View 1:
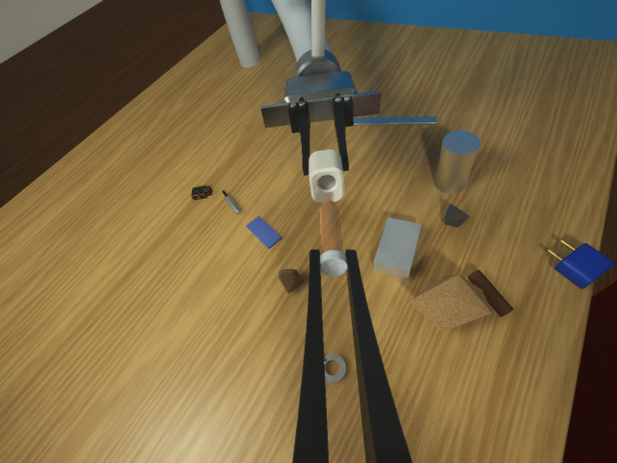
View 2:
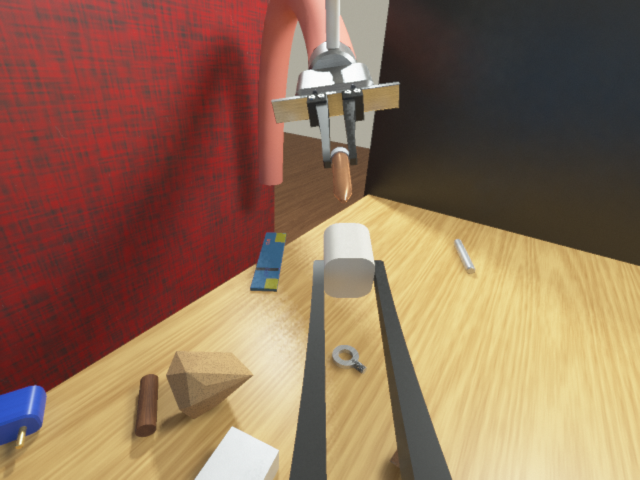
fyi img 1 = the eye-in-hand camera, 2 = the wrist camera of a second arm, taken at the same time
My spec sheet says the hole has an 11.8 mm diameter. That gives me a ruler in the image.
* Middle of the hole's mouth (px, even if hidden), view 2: (345, 237)
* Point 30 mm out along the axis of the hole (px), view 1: (329, 212)
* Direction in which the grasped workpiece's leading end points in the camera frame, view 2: [0.00, 0.67, -0.74]
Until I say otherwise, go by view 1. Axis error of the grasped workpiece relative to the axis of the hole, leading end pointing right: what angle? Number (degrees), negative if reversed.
0.2
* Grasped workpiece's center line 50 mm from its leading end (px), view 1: (333, 262)
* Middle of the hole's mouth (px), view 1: (327, 183)
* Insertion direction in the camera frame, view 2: [0.00, 0.67, -0.74]
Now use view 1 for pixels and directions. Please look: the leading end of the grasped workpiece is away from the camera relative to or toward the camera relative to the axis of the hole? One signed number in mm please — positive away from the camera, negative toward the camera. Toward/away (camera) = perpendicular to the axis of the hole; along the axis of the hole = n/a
-4.9
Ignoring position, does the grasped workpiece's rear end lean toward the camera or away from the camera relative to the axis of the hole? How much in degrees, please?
Toward, 0.2°
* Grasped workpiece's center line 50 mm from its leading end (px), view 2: (340, 158)
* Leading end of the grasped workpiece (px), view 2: (343, 201)
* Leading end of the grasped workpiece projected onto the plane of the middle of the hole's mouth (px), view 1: (326, 177)
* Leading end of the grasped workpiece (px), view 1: (328, 199)
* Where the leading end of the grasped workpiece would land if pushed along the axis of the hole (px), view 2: (346, 230)
